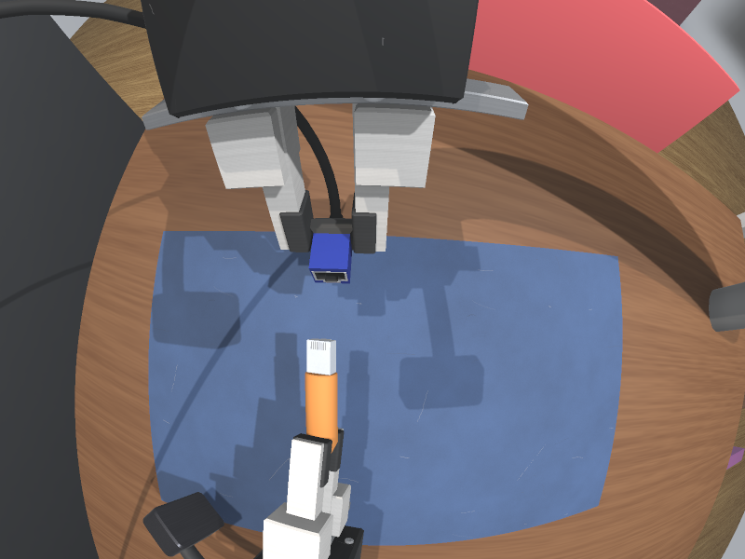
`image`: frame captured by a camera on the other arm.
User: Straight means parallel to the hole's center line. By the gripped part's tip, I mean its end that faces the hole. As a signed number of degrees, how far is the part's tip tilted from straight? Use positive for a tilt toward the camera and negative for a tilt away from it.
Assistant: +18°
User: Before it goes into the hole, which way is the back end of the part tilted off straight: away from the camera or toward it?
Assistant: The back end is tilted 18° away from the camera.
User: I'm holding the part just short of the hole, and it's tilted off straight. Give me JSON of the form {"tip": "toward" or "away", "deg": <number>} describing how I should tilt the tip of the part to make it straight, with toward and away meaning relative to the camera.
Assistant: {"tip": "away", "deg": 18}
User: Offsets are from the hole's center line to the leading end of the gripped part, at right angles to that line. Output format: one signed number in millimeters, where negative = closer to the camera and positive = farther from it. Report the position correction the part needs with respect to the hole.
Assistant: -19.8
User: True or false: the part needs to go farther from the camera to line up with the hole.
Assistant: False
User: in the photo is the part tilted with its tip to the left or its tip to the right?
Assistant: left
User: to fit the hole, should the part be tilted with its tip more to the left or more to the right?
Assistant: right
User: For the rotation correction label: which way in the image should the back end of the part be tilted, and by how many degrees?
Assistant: Left, 3°
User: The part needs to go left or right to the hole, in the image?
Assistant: Right
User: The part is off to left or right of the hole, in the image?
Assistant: Left
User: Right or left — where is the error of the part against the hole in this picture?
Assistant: Left
